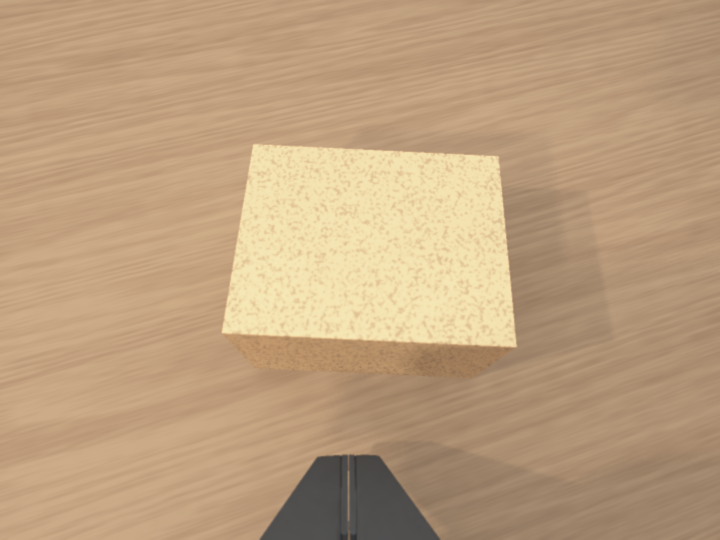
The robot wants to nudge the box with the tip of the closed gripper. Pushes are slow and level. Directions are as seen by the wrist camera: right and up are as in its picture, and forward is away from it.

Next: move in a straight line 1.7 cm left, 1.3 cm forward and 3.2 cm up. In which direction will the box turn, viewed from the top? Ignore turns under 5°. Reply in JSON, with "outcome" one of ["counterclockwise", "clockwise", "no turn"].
{"outcome": "clockwise"}
